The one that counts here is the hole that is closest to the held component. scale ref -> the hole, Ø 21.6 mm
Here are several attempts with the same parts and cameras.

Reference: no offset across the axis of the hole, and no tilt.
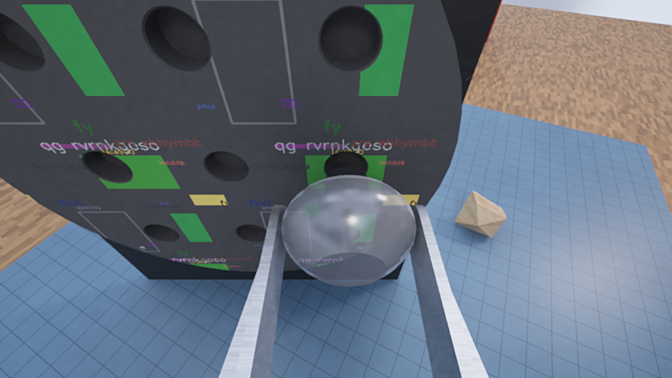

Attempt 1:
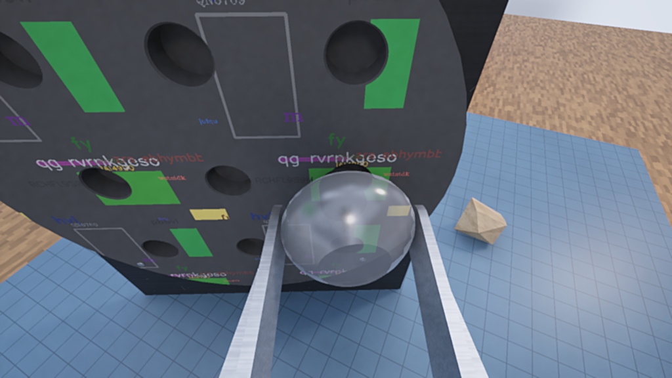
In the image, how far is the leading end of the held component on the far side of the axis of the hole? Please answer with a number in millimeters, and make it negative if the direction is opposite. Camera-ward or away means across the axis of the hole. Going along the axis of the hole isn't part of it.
-1.4
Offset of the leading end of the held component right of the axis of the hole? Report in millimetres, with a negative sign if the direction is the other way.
-5.0
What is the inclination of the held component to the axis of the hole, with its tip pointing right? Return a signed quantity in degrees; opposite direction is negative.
-5

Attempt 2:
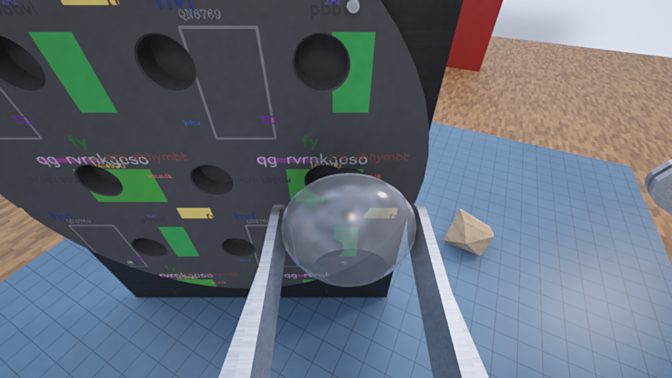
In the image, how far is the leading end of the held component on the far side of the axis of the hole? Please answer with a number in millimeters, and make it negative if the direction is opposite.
-8.5
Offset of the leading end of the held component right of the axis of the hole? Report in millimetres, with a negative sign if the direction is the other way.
10.8
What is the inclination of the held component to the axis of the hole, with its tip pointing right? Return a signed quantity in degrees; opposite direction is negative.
0

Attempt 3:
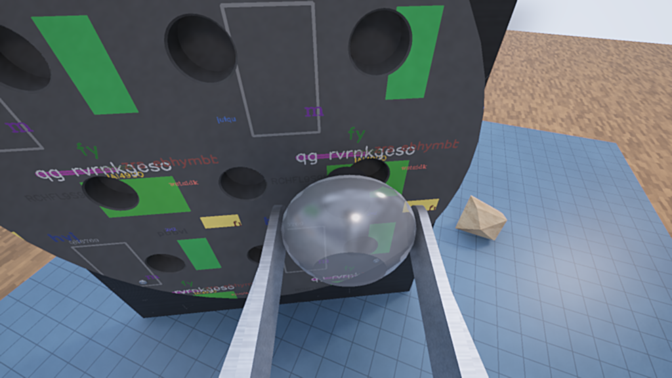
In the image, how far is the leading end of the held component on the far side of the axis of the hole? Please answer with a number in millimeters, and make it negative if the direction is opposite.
-2.6
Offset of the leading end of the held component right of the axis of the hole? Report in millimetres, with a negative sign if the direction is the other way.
-10.8
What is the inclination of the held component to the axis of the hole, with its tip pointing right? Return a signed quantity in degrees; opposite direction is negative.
7

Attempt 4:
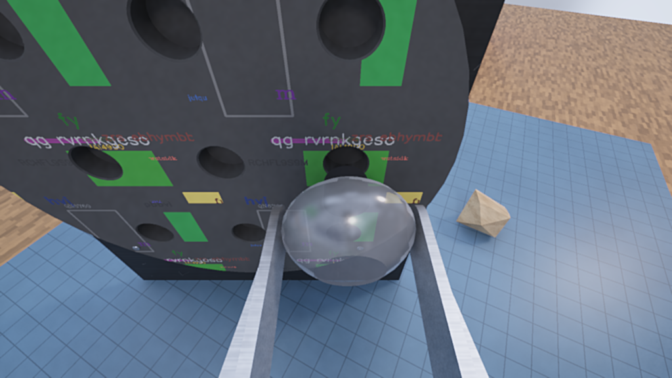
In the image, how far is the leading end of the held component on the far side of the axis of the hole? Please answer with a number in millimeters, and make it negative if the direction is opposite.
5.1
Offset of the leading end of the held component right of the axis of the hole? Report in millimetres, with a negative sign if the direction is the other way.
-0.5
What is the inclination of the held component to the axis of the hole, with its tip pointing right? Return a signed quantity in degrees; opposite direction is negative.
-1

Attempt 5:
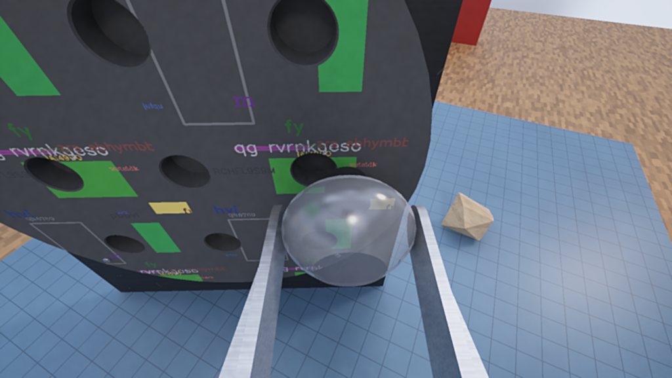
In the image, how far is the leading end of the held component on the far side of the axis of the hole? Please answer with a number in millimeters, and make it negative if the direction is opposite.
5.7
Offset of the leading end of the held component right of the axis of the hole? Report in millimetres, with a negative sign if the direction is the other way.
15.6
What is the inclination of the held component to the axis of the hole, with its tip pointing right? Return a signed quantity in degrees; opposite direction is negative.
1

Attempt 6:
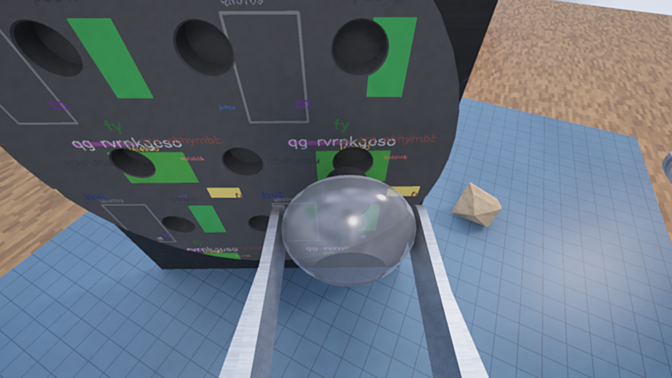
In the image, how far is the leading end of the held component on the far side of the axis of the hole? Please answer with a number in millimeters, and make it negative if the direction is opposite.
-7.5
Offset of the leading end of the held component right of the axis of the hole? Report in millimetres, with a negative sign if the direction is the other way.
-4.0
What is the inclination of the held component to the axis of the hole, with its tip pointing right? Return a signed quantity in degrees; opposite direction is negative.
0

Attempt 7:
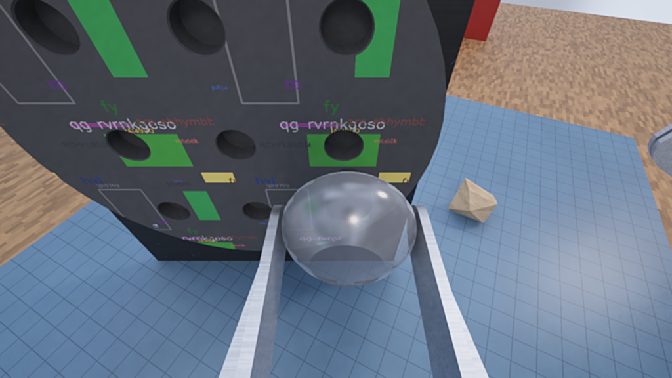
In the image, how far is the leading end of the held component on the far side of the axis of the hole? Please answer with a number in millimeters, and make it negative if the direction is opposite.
-0.5
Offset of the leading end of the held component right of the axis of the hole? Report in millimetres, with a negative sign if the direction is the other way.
2.5
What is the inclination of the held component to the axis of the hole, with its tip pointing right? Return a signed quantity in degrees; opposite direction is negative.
3
